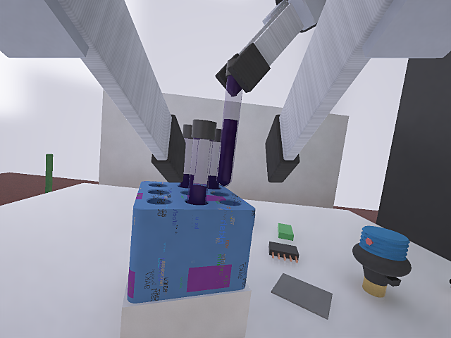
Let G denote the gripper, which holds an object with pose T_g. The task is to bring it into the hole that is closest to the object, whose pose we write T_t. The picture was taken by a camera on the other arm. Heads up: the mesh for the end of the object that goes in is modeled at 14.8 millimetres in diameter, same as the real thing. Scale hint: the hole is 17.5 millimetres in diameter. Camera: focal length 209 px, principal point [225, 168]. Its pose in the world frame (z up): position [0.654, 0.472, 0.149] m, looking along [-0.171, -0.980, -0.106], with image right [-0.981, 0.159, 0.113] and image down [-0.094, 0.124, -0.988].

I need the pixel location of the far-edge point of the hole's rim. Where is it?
[220, 191]
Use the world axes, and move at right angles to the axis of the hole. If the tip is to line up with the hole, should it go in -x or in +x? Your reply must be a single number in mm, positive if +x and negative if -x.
+1.8
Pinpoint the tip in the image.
[223, 186]
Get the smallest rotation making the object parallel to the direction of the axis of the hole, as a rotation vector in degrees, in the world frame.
[0, 0, 0]
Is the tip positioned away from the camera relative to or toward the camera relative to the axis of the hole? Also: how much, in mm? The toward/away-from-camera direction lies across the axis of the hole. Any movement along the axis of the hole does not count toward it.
Unclear from this view: somewhere between 10.0 mm toward and 8.0 mm away. I'd look again from closer, or from another side.
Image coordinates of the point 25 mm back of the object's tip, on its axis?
[226, 159]
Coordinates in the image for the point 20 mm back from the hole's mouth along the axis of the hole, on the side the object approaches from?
[222, 172]
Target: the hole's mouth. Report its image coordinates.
[220, 193]
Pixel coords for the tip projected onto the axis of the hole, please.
[221, 185]
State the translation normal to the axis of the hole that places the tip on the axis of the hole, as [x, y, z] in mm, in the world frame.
[1.8, -1.4, 0.0]
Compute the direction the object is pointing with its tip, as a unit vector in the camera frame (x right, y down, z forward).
[-0.11, 0.99, 0.11]
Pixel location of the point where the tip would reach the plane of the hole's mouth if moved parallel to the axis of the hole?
[222, 194]
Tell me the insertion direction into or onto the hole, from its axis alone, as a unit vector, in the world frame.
[0.00, 0.00, -1.00]
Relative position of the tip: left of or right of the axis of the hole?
Right
